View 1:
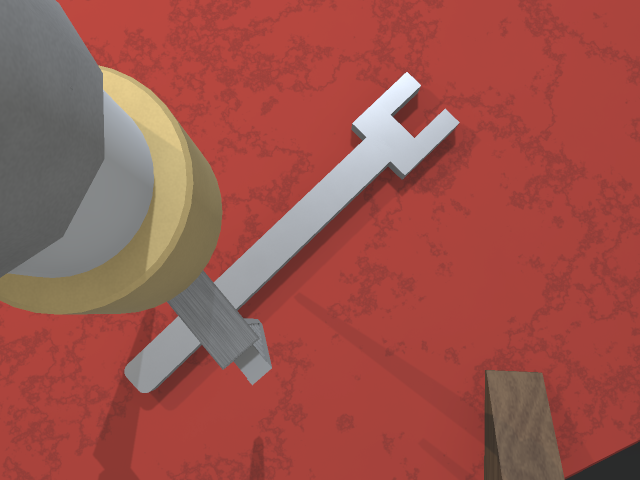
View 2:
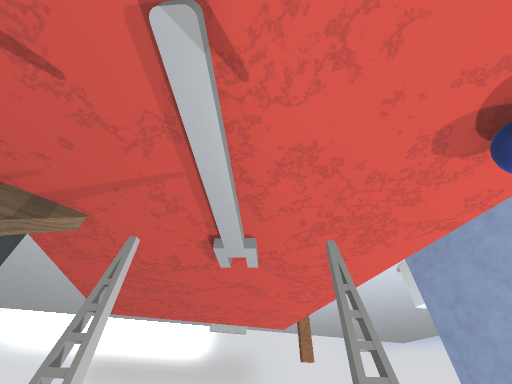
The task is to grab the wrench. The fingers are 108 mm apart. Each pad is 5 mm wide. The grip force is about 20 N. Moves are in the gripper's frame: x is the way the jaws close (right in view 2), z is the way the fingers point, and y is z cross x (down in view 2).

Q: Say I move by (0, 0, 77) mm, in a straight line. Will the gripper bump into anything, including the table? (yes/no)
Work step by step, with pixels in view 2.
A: Path of the gripper's tip: (231, 240) to (240, 156)
Height above the table: 83 mm to 6 mm
Nothing is in the way.
Answer: no
